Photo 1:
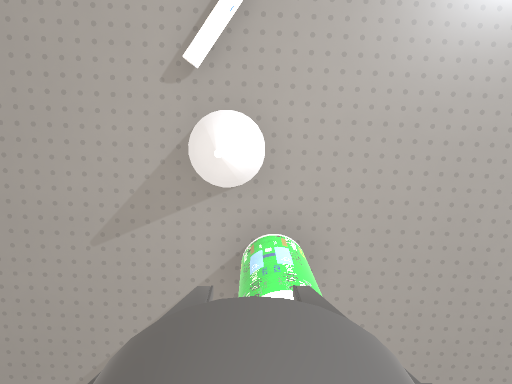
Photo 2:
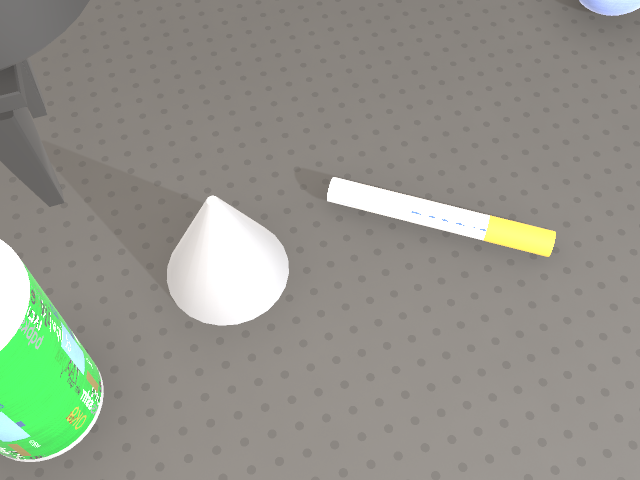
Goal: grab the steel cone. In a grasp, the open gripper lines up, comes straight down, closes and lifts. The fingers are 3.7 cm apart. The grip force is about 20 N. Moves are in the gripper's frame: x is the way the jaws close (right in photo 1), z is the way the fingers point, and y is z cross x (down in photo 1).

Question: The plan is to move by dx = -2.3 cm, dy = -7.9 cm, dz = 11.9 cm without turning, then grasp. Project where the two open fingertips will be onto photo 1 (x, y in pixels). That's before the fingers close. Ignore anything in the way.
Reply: [200, 126] and [246, 126]

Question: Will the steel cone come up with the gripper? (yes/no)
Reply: no
